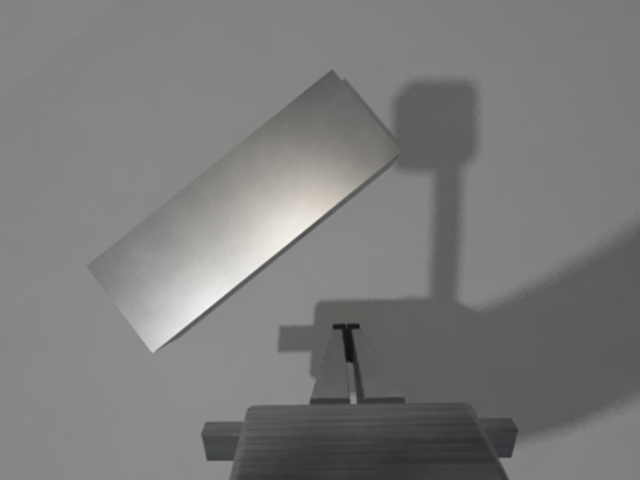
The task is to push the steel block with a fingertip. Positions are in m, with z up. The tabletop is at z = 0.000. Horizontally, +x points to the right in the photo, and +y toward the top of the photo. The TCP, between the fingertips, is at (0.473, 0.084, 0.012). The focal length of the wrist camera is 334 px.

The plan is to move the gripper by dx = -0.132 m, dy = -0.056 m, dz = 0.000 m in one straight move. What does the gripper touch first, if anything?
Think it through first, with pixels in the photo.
Path of the gripper's tip: (346, 330) to (106, 432)
Height above the table: 0.012 m to 0.012 m
Nothing is in the way.
Answer: Nothing
